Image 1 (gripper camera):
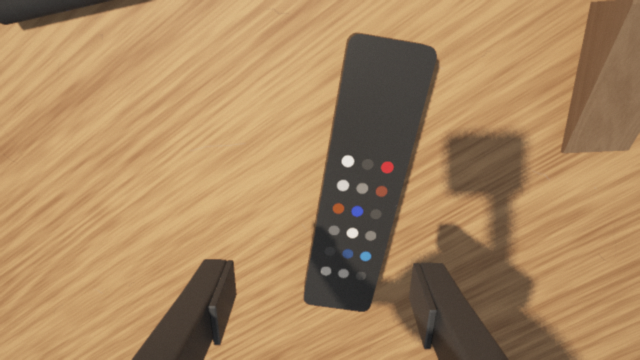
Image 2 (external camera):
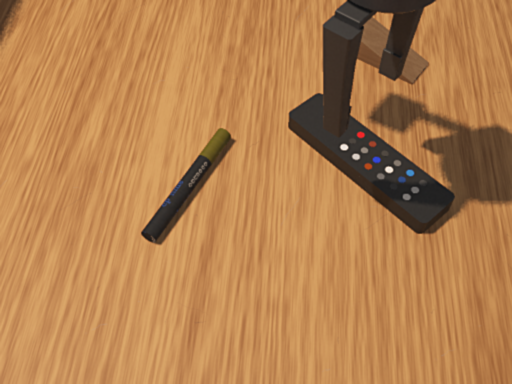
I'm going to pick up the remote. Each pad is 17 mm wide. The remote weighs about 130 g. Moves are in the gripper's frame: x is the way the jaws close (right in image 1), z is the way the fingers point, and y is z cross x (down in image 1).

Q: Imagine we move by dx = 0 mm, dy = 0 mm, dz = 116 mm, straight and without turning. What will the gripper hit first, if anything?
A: The remote

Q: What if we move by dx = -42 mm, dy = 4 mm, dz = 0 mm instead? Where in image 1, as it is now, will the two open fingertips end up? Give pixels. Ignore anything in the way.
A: (133, 283) and (305, 286)

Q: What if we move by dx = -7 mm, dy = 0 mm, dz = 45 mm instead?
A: (241, 222) and (379, 224)

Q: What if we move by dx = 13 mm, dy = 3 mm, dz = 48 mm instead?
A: (281, 224) and (416, 226)

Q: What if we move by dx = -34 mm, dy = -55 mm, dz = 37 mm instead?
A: (167, 118) and (328, 120)
